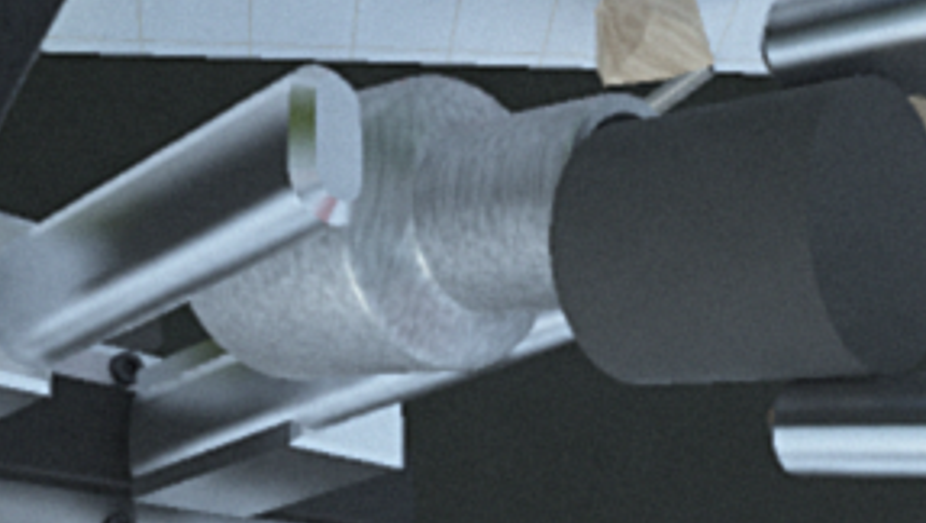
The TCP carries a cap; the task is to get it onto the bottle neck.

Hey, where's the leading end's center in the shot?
(635, 254)
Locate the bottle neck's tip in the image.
(634, 198)
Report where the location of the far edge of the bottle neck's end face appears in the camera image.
(695, 191)
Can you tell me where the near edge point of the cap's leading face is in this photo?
(548, 268)
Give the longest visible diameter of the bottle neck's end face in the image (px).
211 px
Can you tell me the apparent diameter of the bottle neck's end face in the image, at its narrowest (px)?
130 px
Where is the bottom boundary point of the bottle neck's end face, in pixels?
(648, 301)
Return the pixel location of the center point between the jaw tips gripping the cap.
(803, 241)
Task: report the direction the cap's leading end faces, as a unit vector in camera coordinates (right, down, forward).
[-0.80, 0.02, 0.60]
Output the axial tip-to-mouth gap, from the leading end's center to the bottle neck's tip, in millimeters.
0.1 mm
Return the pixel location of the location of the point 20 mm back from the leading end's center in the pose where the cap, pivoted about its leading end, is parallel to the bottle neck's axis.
(842, 231)
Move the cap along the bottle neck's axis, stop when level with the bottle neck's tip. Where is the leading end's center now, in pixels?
(633, 255)
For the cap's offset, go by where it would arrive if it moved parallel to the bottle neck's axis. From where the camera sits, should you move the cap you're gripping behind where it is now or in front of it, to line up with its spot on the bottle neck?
Behind
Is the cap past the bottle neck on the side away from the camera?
No
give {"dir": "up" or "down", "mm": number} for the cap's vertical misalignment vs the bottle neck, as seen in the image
{"dir": "down", "mm": 4.7}
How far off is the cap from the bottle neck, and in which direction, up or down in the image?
4.7 mm down
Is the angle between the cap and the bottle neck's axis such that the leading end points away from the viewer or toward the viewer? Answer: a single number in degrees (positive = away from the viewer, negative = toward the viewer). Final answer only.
0
